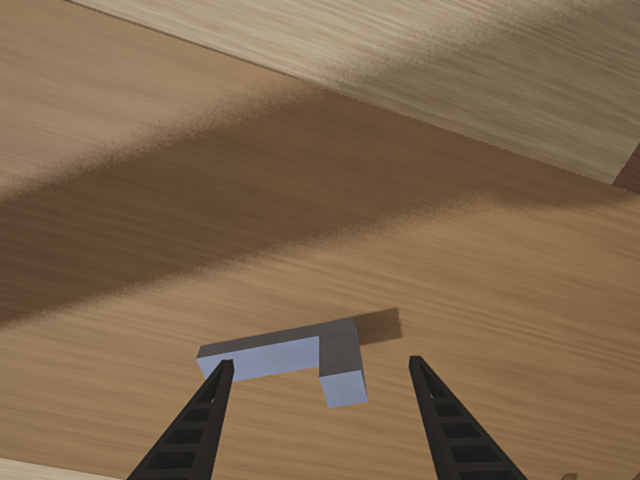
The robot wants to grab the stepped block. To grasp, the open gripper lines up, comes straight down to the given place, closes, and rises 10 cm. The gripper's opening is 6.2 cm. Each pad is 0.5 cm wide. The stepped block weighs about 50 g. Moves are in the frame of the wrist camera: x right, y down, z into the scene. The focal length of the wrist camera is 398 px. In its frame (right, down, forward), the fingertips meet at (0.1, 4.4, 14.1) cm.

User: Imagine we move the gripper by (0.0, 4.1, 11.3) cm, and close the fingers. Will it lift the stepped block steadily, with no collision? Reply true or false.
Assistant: true
